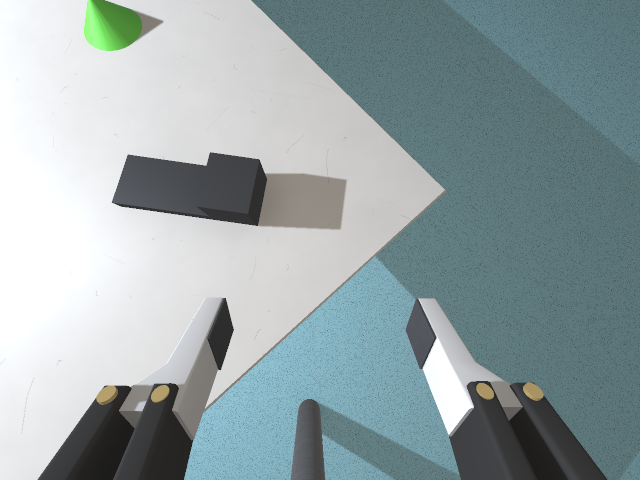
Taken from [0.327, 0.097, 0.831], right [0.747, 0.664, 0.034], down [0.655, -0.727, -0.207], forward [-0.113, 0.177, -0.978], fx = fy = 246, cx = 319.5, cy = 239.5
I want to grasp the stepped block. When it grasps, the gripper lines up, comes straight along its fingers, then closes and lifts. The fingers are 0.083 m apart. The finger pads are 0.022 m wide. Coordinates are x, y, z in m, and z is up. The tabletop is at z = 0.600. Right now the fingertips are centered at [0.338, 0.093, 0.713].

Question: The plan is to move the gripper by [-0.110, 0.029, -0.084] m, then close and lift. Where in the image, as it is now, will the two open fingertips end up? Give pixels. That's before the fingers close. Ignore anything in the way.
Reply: [195, 191] and [292, 193]

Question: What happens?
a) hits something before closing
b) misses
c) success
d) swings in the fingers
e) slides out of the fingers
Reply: c
